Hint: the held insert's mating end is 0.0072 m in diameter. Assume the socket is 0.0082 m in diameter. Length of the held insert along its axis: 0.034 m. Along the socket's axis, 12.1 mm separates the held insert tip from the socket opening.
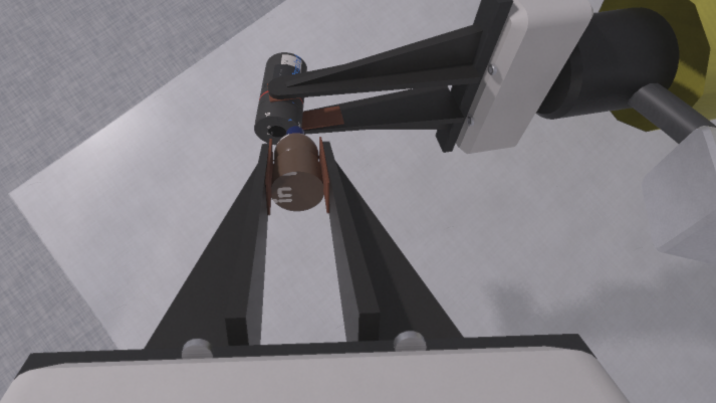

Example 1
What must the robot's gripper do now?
Swing the held insert's back end 4.6 degrees left and 16.3 degrees to the far side, pivoting on its tip. Shift the held insert 8 mm left and 16 mm to the far side. Then slide it straight in.
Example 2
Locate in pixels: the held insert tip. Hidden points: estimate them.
(295, 133)
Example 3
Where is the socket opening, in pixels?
(277, 131)
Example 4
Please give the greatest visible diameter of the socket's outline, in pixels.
18 px
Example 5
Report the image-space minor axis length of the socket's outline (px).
11 px
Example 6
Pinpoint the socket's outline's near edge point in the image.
(277, 125)
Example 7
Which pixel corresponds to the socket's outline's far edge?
(276, 137)
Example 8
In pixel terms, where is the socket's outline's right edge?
(286, 132)
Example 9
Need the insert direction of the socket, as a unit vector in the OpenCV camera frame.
[0.09, -0.79, 0.61]
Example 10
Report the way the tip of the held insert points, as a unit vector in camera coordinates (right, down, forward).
[-0.02, -0.60, 0.80]
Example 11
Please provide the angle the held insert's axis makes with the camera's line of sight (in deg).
35.4 degrees
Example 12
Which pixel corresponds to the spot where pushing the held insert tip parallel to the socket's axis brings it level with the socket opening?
(297, 110)
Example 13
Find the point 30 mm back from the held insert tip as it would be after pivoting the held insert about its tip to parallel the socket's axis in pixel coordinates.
(287, 198)
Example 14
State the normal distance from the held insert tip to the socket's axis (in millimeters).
18 mm
